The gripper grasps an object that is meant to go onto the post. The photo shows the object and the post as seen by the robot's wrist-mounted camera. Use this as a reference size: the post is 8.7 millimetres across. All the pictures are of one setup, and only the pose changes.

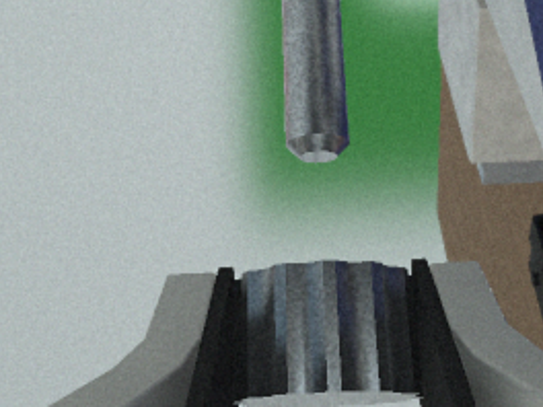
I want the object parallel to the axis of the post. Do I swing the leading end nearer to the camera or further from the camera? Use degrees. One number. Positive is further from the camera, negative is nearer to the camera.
0
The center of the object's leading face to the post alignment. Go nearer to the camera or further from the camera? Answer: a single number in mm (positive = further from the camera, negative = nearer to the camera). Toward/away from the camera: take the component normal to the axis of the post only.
-2.8

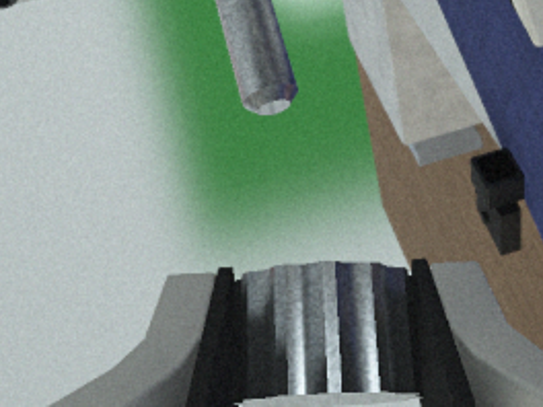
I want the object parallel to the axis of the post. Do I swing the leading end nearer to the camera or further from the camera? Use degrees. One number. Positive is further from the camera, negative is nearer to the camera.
0
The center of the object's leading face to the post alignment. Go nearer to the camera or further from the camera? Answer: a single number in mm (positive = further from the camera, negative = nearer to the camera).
5.4
